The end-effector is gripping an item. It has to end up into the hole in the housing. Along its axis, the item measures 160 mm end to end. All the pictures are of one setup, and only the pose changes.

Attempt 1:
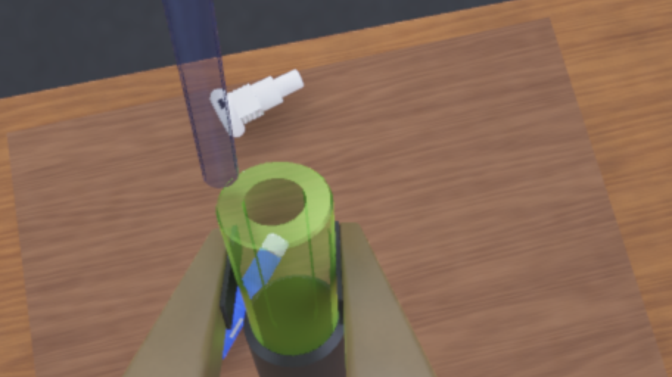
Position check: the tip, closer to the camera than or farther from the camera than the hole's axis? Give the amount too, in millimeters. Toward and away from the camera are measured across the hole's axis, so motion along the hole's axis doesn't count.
Farther, 3.9 mm

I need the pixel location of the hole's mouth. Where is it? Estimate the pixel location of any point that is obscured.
[274, 201]

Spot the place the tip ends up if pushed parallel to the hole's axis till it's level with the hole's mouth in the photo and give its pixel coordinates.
[225, 190]

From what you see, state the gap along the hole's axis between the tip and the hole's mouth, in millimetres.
3.0 mm

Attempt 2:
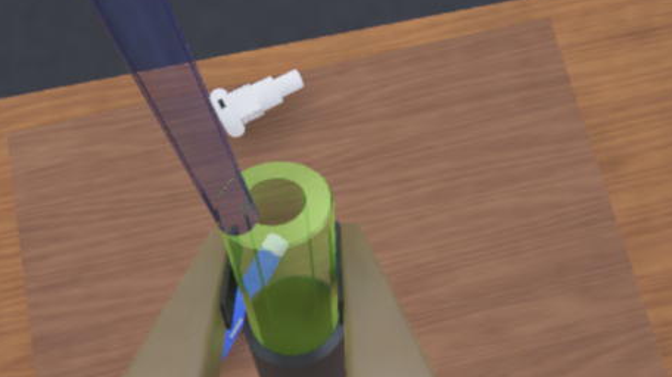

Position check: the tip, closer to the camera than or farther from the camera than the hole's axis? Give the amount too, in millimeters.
Closer, 7.7 mm

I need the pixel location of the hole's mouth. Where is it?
[274, 201]

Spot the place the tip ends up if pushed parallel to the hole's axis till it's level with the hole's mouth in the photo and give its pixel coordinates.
[247, 253]

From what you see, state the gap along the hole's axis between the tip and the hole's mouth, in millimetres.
7.0 mm

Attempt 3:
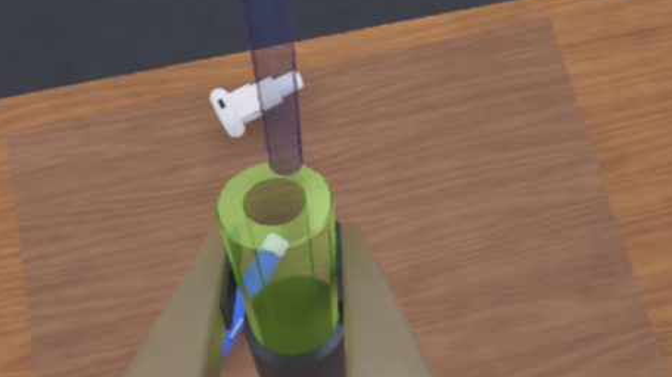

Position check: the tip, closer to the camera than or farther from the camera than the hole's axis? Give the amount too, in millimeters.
Farther, 4.3 mm

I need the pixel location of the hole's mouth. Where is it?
[274, 201]

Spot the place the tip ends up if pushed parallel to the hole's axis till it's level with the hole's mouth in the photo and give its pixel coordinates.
[287, 175]

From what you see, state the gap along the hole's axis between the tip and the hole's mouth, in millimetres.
2.7 mm

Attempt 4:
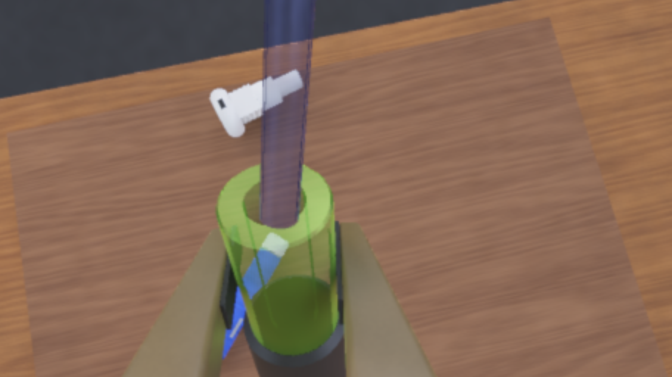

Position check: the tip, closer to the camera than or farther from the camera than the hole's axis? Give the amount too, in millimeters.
Closer, 6.8 mm

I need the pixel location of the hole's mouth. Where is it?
[274, 201]

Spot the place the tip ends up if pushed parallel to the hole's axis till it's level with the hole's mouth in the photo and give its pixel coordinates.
[282, 240]

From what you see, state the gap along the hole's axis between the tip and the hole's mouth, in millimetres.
4.5 mm

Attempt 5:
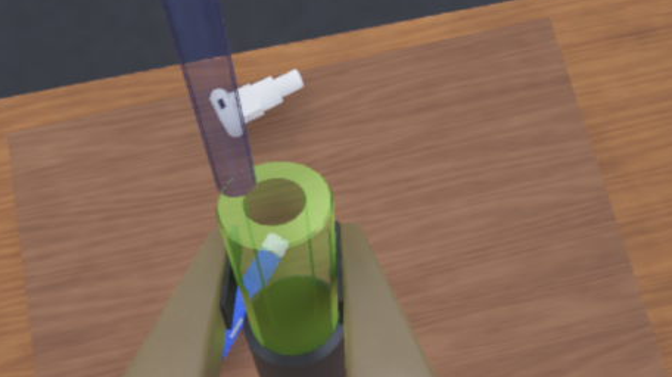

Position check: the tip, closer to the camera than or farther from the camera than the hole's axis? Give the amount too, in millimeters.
Closer, 3.1 mm

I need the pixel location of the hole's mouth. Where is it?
[274, 201]

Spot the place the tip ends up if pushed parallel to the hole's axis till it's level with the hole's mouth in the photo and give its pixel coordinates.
[247, 224]

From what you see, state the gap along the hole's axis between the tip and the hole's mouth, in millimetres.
8.0 mm

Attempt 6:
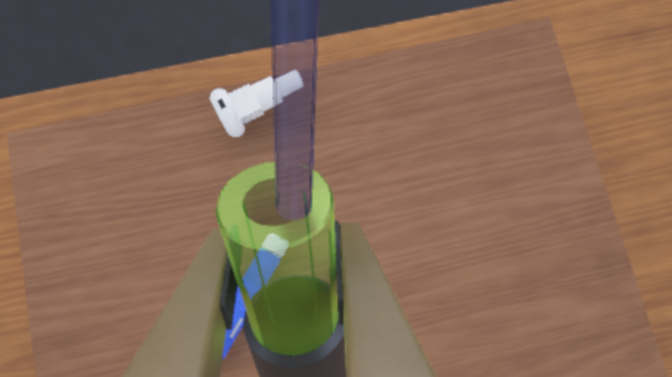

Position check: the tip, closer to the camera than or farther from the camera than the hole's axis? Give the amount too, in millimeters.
Closer, 2.6 mm

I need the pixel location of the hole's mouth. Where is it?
[274, 201]

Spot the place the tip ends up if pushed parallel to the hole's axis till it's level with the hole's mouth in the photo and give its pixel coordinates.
[294, 212]

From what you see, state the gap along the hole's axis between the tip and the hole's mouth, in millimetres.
0.9 mm

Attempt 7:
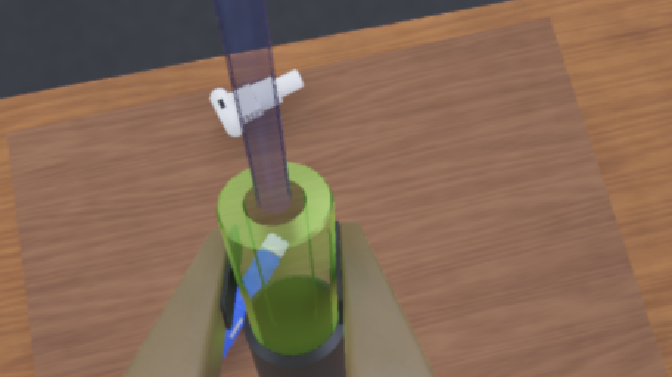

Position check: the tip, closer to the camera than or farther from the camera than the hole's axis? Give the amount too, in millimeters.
0.0 mm

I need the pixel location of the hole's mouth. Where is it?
[274, 201]

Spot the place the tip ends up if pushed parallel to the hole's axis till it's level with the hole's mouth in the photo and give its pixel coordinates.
[274, 201]

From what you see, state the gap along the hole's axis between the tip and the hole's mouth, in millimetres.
0.1 mm

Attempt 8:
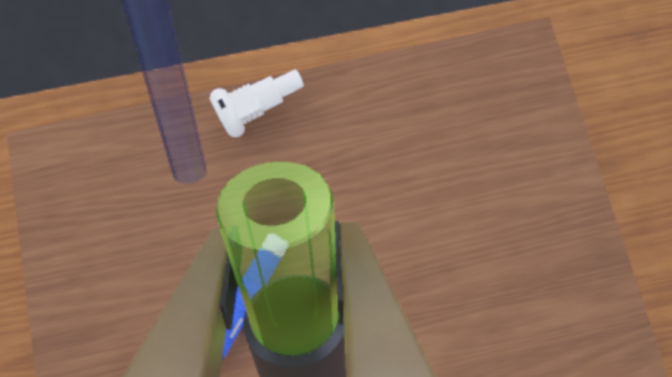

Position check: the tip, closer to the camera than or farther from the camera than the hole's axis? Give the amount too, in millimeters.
Farther, 8.7 mm

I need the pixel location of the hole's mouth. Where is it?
[274, 201]

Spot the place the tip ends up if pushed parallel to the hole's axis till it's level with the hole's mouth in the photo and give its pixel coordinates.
[190, 174]

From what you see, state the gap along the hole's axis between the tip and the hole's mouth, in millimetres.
0.4 mm
